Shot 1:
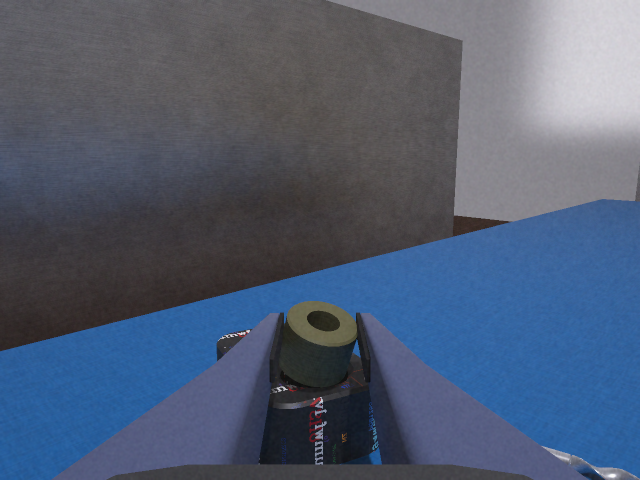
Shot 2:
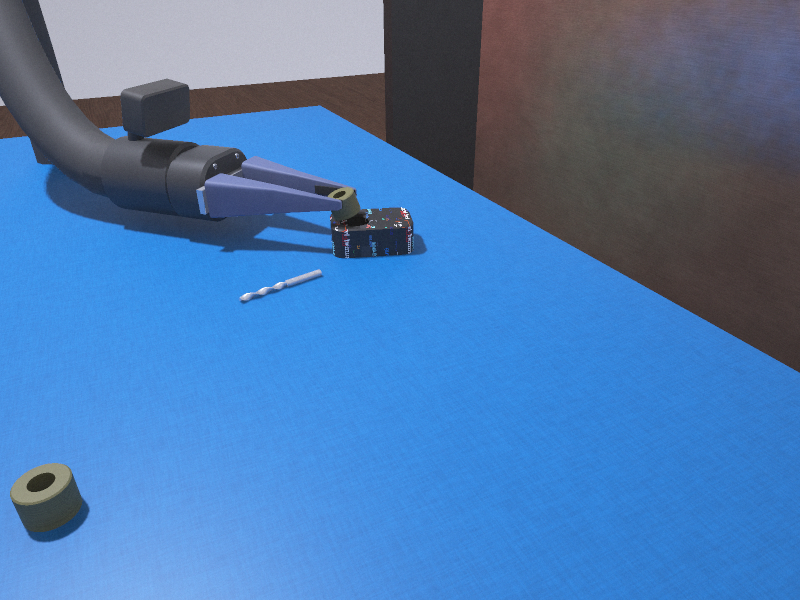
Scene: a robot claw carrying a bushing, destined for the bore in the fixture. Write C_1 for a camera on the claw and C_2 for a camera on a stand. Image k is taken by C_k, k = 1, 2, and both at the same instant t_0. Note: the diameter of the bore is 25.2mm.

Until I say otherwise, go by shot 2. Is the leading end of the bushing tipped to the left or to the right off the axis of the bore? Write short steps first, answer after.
Leading end at [347, 212]
10 mm back along its center line: [342, 202]
If it were straight, that would be at [346, 201]
The difference has a component of 3.7 px to the left
At about 1.17 px/mm, that's 3.7 / 1.17 = 3.2 mm
Its rear end leans asin(3.2 / 10) = 19° that way, so its leading end points to the right
Answer: Right

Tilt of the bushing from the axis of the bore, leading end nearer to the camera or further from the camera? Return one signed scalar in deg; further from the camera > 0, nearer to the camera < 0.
6

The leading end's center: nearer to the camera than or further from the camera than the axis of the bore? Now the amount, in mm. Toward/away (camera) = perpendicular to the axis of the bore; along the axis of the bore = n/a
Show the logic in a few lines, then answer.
Shot 2: leading end at [347, 212], bore at [354, 219]
Shot 1: leading end at [312, 361], bore at [314, 368]
Let g be the gap along the axis, d the offset away from shot 2's camera, and s the offset to the right in shot 2
s ≈ -5.8 mm
In shot 2 it looks 6.7 mm out along the axis: 0.93 g + 0.37 d = 6.7
In shot 1 it looks -0.7 mm across the axis (right is positive): -0.91 d - 0.41 s = -0.7
Solving: g = 5.9 mm, d = 3.4 mm
Answer: 3.4 mm further
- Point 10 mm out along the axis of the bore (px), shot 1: [314, 343]
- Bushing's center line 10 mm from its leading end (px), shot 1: [318, 339]
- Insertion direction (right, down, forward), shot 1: [0.00, 0.98, 0.19]
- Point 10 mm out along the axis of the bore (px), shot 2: [353, 208]
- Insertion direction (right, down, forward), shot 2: [0.01, 0.87, 0.49]
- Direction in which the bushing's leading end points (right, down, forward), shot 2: [0.32, 0.76, 0.57]
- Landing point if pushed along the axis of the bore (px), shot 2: [347, 218]
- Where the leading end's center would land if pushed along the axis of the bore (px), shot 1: [312, 377]

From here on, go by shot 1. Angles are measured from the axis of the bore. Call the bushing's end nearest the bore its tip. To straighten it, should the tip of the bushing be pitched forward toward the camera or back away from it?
The tip should be pitched forward toward the camera.

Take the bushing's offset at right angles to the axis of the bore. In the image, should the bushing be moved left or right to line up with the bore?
Right
